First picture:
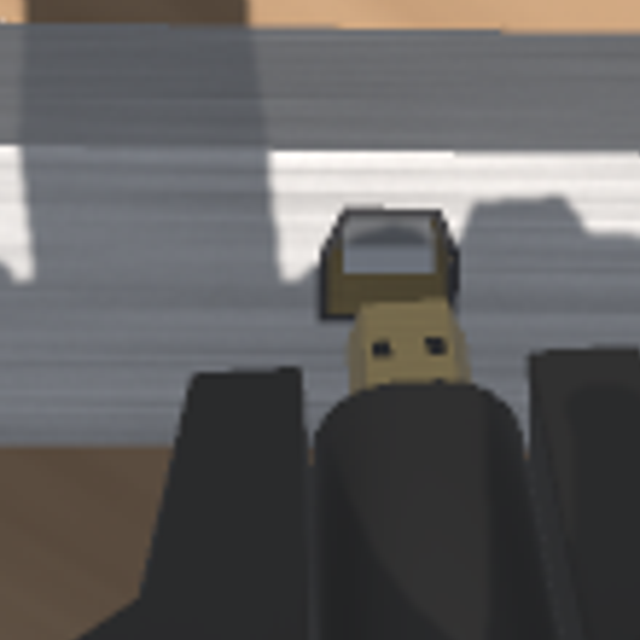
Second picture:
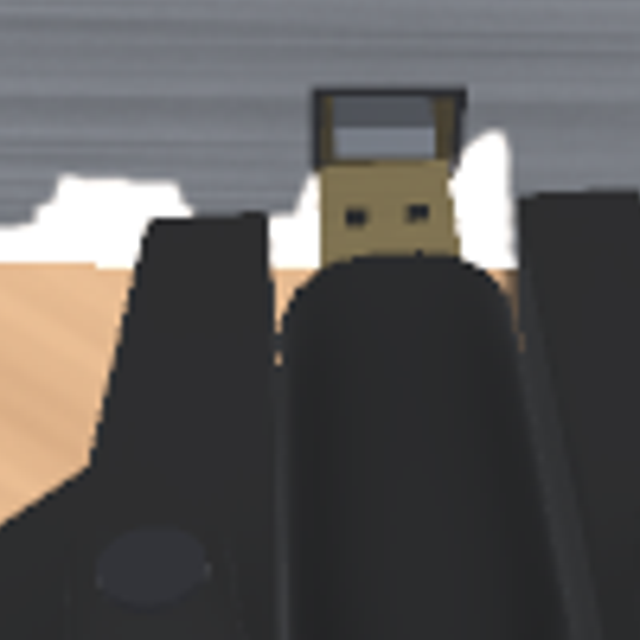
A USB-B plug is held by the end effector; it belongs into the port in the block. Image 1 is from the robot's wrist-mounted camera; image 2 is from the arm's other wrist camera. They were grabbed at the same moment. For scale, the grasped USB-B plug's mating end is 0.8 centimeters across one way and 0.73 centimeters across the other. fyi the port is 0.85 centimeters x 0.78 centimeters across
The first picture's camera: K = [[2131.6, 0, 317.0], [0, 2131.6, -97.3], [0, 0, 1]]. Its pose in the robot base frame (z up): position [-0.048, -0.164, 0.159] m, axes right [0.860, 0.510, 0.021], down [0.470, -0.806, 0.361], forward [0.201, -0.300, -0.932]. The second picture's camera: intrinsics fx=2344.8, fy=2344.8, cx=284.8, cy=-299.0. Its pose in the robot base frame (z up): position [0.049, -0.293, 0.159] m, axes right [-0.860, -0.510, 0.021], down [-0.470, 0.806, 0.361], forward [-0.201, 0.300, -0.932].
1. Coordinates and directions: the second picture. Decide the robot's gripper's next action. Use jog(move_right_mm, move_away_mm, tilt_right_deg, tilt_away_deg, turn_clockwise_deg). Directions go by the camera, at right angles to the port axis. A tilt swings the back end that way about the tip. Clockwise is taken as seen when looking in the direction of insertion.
jog(0.6, 1.0, 0, 0, 5)
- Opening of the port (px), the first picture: (389, 266)
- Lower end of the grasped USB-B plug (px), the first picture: (406, 347)
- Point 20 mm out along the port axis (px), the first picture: (406, 433)
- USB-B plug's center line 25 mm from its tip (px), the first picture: (432, 594)
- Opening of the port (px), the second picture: (386, 149)
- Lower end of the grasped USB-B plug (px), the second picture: (384, 213)
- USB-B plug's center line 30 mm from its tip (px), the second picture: (420, 556)
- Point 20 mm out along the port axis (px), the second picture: (407, 338)
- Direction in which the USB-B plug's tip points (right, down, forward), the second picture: [-0.02, -0.36, 0.93]
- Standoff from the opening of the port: 9 mm
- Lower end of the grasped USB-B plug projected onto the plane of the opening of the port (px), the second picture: (375, 136)
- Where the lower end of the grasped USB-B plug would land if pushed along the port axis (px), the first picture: (398, 277)
